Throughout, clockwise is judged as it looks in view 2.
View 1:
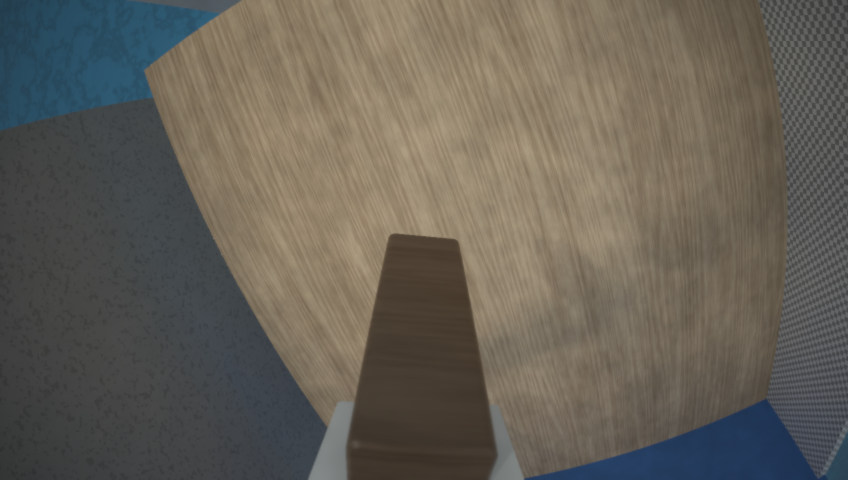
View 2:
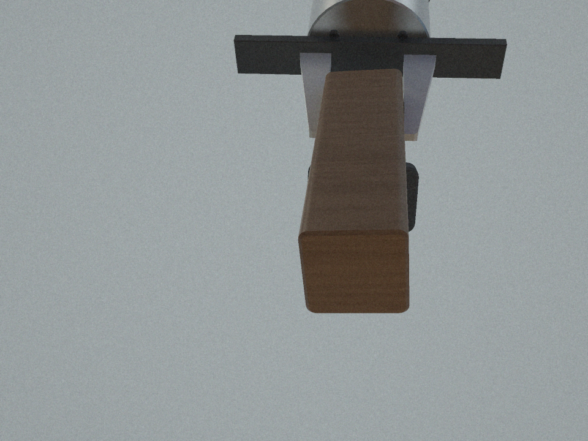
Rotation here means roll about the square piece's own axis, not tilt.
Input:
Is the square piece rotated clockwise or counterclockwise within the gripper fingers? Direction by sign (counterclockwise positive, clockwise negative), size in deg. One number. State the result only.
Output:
4
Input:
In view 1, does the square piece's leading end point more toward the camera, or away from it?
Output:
away
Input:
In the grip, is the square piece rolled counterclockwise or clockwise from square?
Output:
counterclockwise
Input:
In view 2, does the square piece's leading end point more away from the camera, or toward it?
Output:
toward
